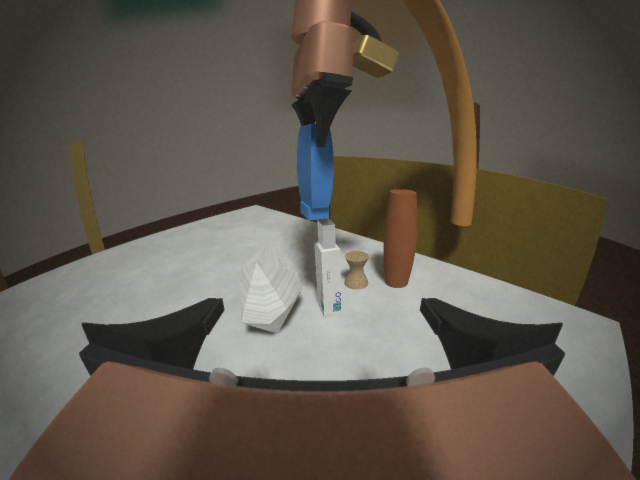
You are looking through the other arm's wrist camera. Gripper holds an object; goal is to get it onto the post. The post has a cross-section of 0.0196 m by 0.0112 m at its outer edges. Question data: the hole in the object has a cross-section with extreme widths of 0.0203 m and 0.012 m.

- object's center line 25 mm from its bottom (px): (314, 188)
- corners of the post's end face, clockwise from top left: (317, 219), (328, 218), (335, 224), (322, 225)
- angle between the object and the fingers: 4 degrees
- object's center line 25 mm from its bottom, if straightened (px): (312, 188)
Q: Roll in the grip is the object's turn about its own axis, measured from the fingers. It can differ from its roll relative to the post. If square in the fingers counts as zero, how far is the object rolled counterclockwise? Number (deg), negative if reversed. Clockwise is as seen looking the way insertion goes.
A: 5
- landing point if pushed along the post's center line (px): (314, 222)
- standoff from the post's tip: 6.6 mm
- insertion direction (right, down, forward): [0.04, 0.92, 0.38]
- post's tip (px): (325, 221)
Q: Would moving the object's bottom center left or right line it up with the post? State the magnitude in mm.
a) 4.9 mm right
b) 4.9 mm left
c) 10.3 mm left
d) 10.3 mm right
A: d
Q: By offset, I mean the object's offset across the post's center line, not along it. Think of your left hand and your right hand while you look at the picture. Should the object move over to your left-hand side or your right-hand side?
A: It should move over to the right-hand side.
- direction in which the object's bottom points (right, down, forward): [0.00, 0.93, 0.37]
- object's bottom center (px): (314, 215)
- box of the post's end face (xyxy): [317, 218, 335, 225]
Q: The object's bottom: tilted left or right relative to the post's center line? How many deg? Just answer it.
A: 2 degrees left
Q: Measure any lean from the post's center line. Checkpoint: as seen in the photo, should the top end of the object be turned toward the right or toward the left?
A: left
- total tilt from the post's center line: 3 degrees
